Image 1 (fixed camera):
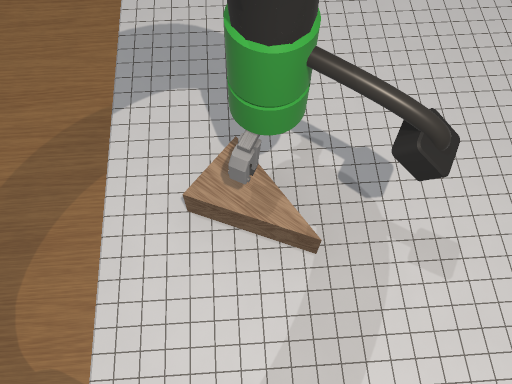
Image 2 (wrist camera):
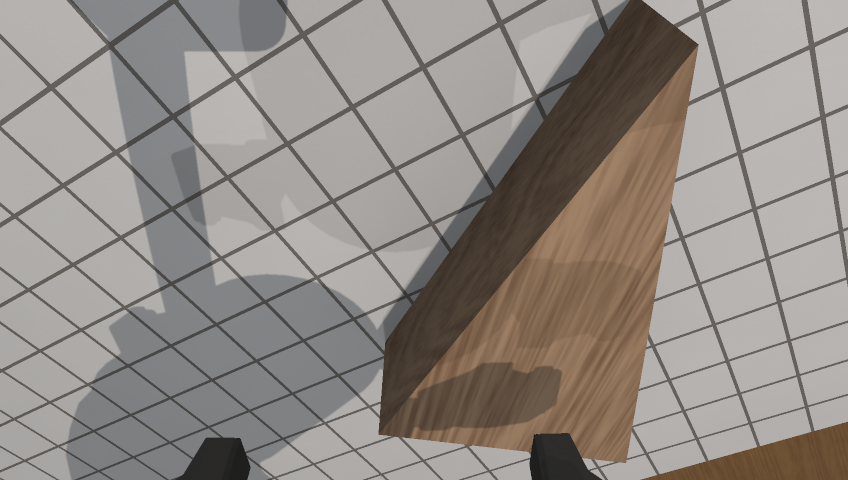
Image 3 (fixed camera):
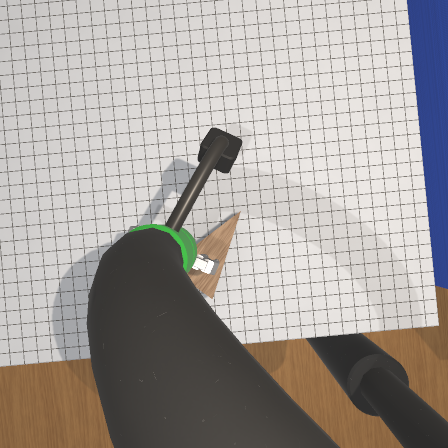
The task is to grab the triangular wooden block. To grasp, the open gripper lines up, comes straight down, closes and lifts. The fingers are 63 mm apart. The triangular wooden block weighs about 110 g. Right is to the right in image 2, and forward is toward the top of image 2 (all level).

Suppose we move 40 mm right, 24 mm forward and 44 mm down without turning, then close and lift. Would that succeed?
Yes.

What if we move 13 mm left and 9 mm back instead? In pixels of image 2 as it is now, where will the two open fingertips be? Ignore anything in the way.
(195, 474) and (468, 471)

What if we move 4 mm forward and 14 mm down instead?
(258, 389) and (523, 385)

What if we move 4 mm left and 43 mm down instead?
(270, 315) and (492, 311)
